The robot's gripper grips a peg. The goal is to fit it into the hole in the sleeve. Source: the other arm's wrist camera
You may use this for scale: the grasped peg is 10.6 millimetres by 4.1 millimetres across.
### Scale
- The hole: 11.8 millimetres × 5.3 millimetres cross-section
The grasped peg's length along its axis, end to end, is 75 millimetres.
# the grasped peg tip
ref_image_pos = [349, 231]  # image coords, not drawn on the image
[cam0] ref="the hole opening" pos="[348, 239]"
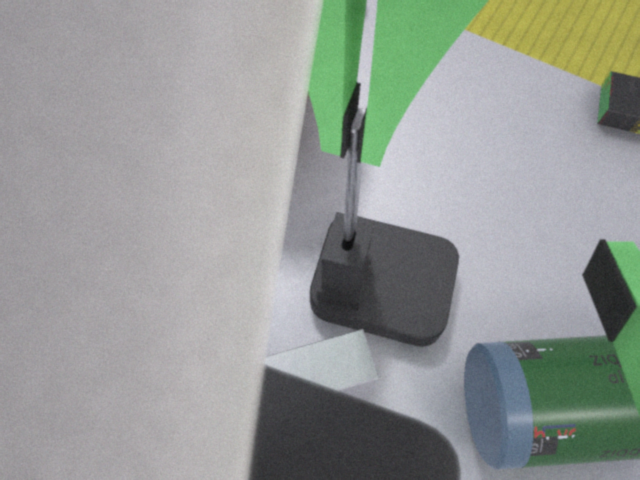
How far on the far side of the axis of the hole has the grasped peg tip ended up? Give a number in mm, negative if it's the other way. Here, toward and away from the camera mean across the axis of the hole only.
0.0

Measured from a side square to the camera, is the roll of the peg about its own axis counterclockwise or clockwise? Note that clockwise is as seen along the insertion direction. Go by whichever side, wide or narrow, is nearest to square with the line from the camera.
clockwise

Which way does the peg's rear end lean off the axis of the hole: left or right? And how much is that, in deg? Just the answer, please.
left, 1°
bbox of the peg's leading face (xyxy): [344, 222, 354, 239]
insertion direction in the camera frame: [-0.01, 0.44, 0.90]
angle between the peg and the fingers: 1°
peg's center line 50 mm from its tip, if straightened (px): [357, 166]
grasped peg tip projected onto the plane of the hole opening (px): [348, 239]
